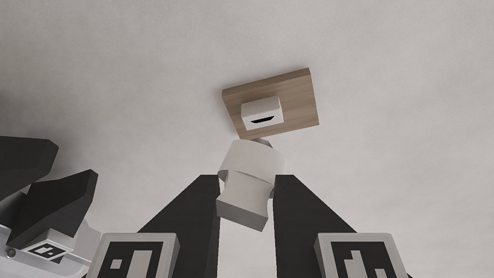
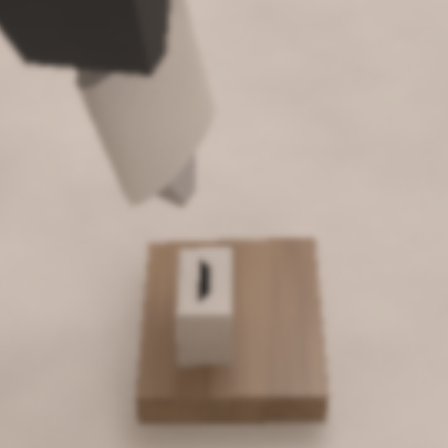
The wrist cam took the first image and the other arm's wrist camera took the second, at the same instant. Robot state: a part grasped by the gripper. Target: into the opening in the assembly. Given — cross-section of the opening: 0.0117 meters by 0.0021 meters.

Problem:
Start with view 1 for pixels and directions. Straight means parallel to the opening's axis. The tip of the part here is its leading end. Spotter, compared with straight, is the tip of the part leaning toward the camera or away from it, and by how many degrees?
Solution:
Away from the camera, 13°
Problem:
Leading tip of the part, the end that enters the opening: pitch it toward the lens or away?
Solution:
Toward the lens
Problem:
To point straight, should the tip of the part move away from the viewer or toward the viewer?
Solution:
toward
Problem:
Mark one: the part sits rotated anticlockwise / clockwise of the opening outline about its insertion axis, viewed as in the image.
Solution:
clockwise
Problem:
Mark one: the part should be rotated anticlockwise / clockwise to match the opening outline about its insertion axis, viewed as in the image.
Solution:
anticlockwise
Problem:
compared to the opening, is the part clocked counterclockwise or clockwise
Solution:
clockwise
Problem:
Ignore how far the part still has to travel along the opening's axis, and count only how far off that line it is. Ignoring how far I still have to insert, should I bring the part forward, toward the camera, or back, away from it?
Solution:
I should bring it back.
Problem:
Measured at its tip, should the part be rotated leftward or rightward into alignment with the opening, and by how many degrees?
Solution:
Leftward, 11°
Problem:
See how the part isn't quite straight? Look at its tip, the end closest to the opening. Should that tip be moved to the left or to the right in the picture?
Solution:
Left
